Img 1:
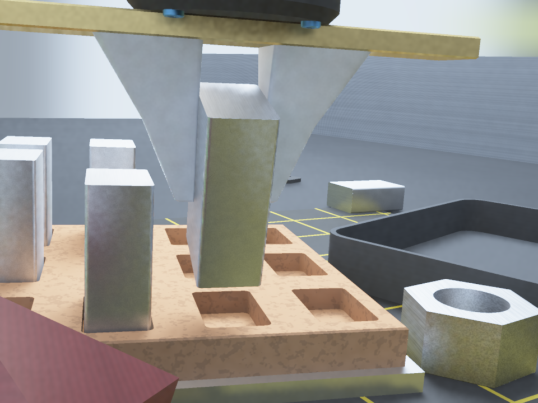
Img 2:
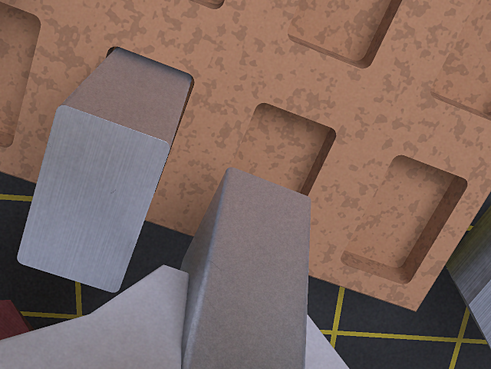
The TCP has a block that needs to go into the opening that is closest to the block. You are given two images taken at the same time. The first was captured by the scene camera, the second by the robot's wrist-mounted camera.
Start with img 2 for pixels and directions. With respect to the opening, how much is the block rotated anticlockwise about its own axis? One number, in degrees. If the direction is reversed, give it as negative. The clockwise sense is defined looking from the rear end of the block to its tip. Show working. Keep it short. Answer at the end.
Across its tip, its midline runs from (203, 217) to (282, 247)
Matched to the opening, that would run from (202, 218) to (282, 246)
So it's rolled about 1° clockwise
So: -1
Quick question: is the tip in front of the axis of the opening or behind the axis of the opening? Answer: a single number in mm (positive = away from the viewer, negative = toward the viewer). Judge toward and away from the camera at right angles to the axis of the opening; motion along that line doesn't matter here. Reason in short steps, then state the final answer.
Img 2: tip at (243, 232), opening at (272, 176)
Img 1: tip at (221, 258), opening at (229, 307)
Let g be the gap along the axis, d the offset away from img 2's camera, and s the offset to the right in img 2
s ≈ -7.1 mm
In img 2 it looks 10.9 mm out along the axis: 0.4 g + 0.91 d + 0.06 s = 10.9
In img 1 it looks 13.8 mm out along the axis: 0.94 g - 0.27 d + 0.21 s = 13.8
Solving: g = 17.6 mm, d = 4.7 mm
So: 4.7
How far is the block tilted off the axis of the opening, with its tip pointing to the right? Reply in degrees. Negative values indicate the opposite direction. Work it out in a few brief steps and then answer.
Tip at (243, 232)
30 mm back along its center line: (222, 354)
If it were straight, that would be at (243, 323)
The difference has a component of 23.6 px to the left
At about 6.09 px/mm, that's 23.6 / 6.09 = 3.9 mm
Its rear end leans asin(3.9 / 30) = 7° that way, so its tip points to the right
So: 7
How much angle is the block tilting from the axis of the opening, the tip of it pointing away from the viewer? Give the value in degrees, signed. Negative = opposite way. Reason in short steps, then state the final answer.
If it were straight, the block would be seen about 29° from end-on
It's seen about 43° from end-on
Its rear end leans 43 - 29 = 14° away from the viewer, so its tip points toward the viewer
So: -14
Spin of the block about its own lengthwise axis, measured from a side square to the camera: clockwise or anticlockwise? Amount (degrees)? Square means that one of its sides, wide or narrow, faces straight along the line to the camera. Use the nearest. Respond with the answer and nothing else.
clockwise, 15 degrees
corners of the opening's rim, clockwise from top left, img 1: (191, 292), (249, 290), (273, 325), (206, 328)
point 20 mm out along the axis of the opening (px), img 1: (232, 244)
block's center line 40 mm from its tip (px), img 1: (232, 128)
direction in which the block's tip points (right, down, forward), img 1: [-0.10, 0.90, 0.43]
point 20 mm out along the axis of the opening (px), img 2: (277, 216)
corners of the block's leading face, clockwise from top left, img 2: (228, 165), (313, 198), (255, 289), (181, 262)
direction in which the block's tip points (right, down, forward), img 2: [0.11, -0.62, 0.78]
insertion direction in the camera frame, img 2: [0.00, -0.41, 0.91]
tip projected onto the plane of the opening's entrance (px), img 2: (243, 195)
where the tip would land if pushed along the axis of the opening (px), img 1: (219, 316)
